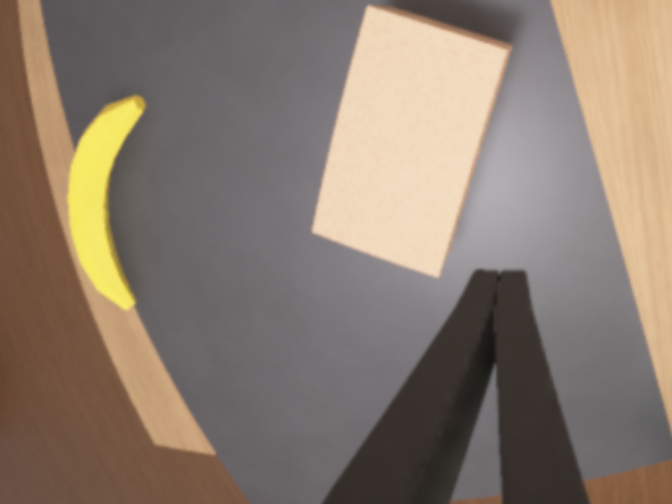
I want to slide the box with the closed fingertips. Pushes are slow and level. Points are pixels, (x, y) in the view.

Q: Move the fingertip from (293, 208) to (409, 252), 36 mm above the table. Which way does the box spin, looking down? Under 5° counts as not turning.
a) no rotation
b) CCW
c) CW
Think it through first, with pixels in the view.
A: In the view, it goes mostly right.
The center of mass is at (410, 139). Projected to the push's height, it's at (405, 144).
The push's line passes below the center of mass.
Pushing right, below the center of mass, turns it counterclockwise.
Answer: b
